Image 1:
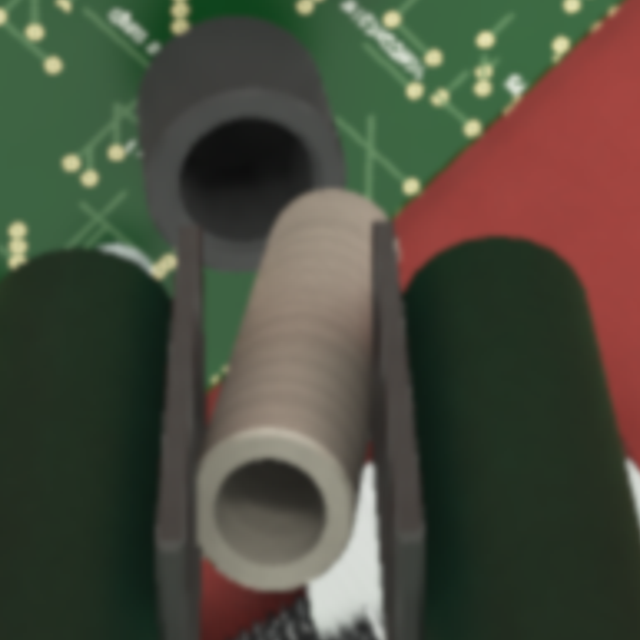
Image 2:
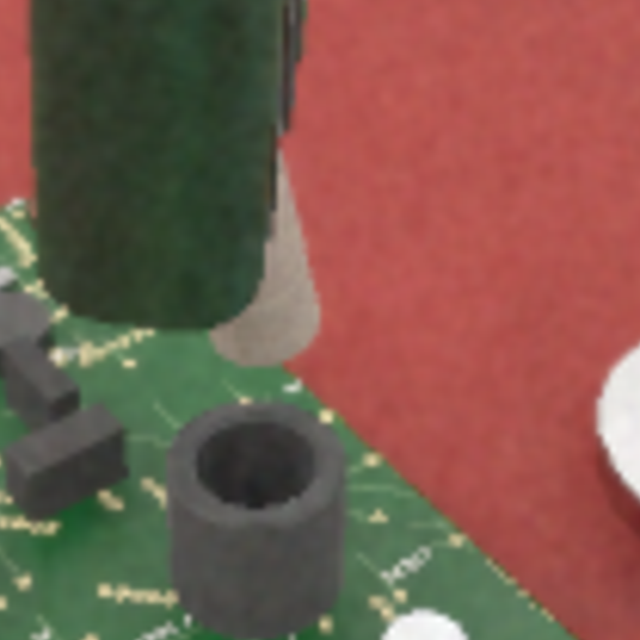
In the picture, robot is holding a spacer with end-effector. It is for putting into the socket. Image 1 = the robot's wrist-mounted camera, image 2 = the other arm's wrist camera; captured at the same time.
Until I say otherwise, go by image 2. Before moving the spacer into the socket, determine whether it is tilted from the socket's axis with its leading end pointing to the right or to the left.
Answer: Right
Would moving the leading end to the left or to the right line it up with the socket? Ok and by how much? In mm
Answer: Left, 1 mm
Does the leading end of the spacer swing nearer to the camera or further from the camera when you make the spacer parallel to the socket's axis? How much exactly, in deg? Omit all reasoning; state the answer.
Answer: Nearer, 12 degrees
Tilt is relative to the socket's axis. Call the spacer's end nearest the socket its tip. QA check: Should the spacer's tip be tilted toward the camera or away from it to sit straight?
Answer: The tip should be tilted 12° toward the camera.
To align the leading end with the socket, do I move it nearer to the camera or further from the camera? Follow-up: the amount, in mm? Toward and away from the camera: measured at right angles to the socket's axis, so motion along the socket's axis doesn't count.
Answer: Nearer, 4 mm
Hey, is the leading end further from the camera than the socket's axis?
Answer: Yes
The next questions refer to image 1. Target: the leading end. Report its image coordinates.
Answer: [333, 252]
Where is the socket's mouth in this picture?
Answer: [247, 184]
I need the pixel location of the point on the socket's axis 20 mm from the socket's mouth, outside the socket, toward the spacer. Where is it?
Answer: [281, 352]
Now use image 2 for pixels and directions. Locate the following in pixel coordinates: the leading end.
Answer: [264, 320]
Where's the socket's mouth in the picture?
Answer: [256, 458]
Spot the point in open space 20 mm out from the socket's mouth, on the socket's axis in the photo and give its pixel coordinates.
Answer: [254, 246]
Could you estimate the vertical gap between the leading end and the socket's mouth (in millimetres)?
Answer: 10 mm
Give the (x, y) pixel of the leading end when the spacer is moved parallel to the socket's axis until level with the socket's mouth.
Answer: [264, 416]
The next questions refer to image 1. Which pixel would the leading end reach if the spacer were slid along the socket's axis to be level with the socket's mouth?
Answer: [314, 179]
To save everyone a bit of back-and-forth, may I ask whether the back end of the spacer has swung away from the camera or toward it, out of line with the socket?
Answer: Toward
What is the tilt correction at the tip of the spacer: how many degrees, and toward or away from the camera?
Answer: 10° toward the camera
